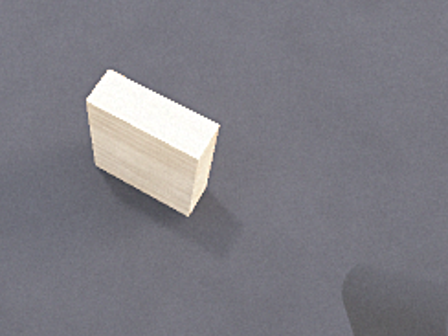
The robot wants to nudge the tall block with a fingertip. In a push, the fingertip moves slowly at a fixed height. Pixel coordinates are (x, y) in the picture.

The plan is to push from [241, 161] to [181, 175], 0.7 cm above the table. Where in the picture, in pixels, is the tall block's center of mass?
[151, 147]

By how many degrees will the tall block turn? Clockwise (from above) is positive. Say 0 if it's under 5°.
20
